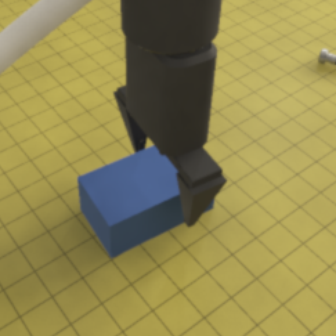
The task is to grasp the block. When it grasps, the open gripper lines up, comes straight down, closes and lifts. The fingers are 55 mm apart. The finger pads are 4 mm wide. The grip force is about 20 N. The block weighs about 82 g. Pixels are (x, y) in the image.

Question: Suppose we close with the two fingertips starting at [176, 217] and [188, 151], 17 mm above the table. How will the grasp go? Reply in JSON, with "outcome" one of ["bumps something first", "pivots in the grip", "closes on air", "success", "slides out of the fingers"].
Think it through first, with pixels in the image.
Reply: Way in: clear.
The fingers overlap it by 13 mm from their tips.
They meet a corner or a slope.
That's too steep for friction to hold.
Answer: {"outcome": "slides out of the fingers"}
